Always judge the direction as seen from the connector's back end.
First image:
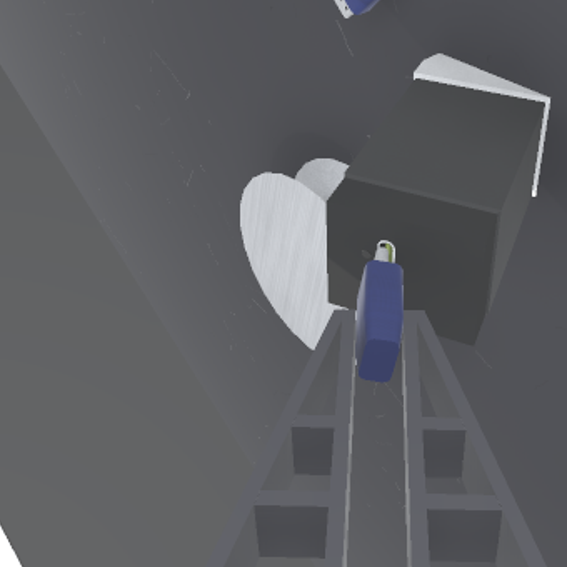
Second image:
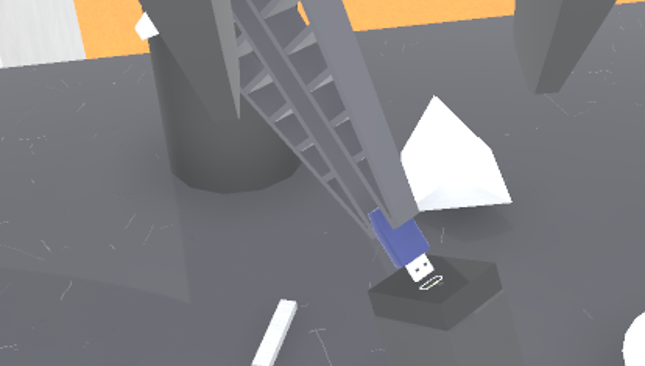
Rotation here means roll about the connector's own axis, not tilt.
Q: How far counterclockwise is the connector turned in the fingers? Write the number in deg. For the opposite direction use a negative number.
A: -11
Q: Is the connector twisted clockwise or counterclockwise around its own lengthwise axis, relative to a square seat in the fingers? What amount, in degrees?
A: Clockwise, 11°
